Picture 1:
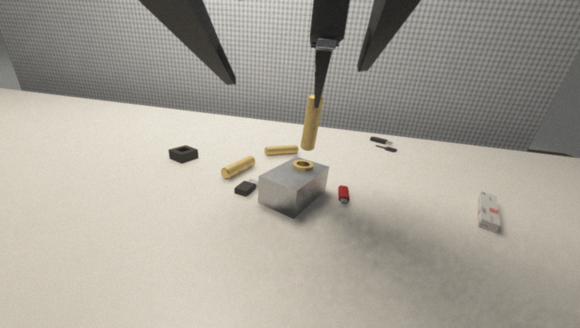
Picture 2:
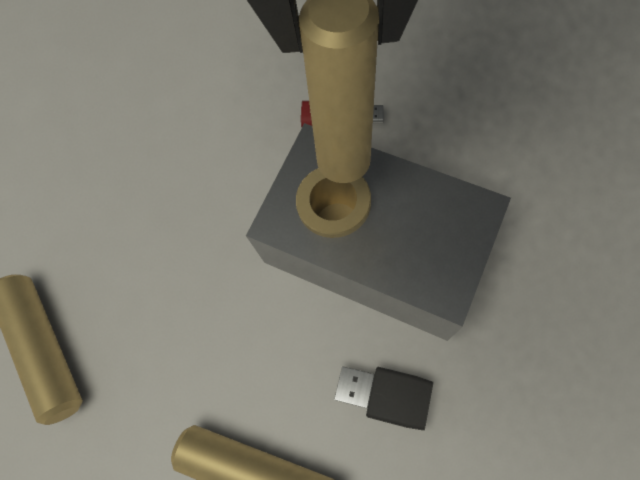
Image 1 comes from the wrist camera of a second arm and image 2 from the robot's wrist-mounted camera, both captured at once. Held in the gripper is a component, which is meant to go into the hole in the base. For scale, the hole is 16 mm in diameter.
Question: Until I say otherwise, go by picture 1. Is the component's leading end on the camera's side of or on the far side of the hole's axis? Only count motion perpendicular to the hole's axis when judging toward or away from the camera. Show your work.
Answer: Picture 1: bottom at (307, 148), hole at (303, 163)
Picture 2: bottom at (343, 162), hole at (333, 198)
Let g be the gap along the axis, d the offset away from picture 1's camera, and s the offset to the right in picture 1
s ≈ 2.3 mm
In picture 1 it looks 17.1 mm out along the axis: 0.92 g + 0.39 d = 17.1
In picture 2 it looks 4.9 mm across the axis (right is positive): -0.99 d + 0.11 s = 4.9
Solving: g = 20.6 mm, d = -4.7 mm
Final answer: Camera's side
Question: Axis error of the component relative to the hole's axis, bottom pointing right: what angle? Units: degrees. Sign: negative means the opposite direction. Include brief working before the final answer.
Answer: Bottom at (307, 148)
30 mm back along its center line: (311, 122)
If it were straight, that would be at (310, 122)
The difference has a component of 1.4 px right
At about 0.94 px/mm, that's 1.4 / 0.94 = 1.5 mm
Its back end leans asin(1.5 / 30) = 3° that way, so its bottom points left
Final answer: -3
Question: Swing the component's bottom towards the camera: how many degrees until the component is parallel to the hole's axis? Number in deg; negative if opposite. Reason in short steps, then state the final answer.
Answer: If it were straight, the component would be seen about 71° from end-on
It's seen about 69° from end-on
Its back end leans 71 - 69 = 2° towards the camera, so its bottom points away from the camera
Final answer: +2
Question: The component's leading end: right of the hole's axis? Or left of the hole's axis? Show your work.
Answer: Bottom at (307, 148), hole at (303, 163)
Gap along the axis ≈ 20.5 mm
Pushed straight in, it lands at (305, 165)
Its miss has a component of 2.0 px right
Scale that way ≈ 0.86 px/mm
Offset = 2.0 / 0.86 = 2.3 mm
Final answer: Right
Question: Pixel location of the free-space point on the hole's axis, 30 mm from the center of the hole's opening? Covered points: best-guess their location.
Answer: (306, 139)
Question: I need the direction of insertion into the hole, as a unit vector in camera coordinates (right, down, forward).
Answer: [-0.08, 0.92, 0.39]
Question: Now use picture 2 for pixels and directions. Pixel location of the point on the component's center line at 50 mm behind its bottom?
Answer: (339, 40)
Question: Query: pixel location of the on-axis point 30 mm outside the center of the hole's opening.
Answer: (325, 155)
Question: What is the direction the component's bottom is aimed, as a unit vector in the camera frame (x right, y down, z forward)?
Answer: [0.05, 0.36, 0.93]
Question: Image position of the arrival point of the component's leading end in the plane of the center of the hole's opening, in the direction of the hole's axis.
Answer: (346, 191)
